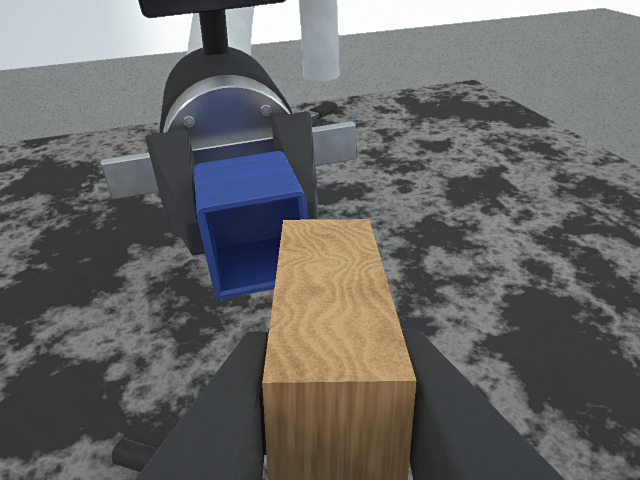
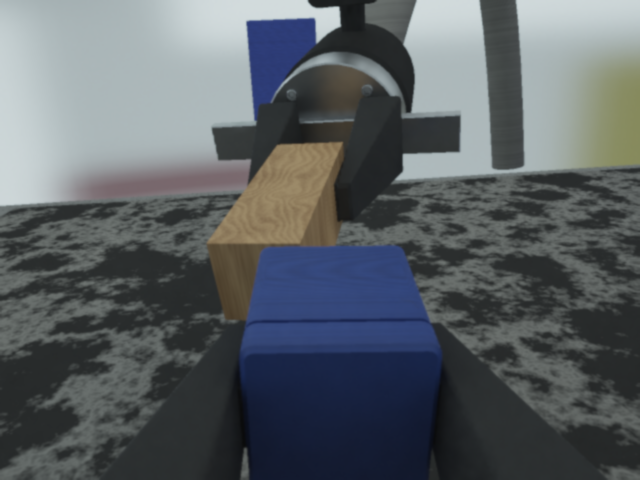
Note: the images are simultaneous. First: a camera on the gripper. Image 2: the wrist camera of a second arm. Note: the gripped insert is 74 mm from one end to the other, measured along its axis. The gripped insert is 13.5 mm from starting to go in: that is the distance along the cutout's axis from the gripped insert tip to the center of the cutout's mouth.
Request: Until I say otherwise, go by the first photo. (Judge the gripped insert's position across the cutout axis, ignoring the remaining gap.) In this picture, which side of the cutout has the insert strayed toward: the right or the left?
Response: It has strayed toward the right.
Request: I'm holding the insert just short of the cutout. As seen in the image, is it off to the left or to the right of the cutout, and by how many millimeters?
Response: To the right, 18.3 mm
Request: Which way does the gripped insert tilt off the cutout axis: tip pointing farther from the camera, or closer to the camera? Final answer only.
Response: farther
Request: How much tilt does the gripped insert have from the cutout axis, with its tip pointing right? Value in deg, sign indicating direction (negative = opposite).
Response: 10
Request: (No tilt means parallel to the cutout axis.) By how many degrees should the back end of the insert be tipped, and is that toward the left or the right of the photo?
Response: 10°, toward the right.
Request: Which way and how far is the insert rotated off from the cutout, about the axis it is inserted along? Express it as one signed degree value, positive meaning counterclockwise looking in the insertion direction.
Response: -5°
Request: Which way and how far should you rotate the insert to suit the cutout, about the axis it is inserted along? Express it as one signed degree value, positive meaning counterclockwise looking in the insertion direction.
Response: +5°
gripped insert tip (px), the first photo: (326, 258)
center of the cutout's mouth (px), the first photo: (259, 247)
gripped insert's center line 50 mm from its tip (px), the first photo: (333, 357)
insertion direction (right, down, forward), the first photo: [-0.23, -0.47, 0.85]
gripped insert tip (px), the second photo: (260, 284)
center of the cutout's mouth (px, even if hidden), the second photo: (332, 308)
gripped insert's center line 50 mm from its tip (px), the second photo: (300, 201)
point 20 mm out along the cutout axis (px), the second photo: (329, 271)
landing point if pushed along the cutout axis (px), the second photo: (255, 310)
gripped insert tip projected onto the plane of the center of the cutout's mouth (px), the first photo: (316, 237)
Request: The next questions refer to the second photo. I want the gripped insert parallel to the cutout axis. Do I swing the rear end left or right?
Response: left
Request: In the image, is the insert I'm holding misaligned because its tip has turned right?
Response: No
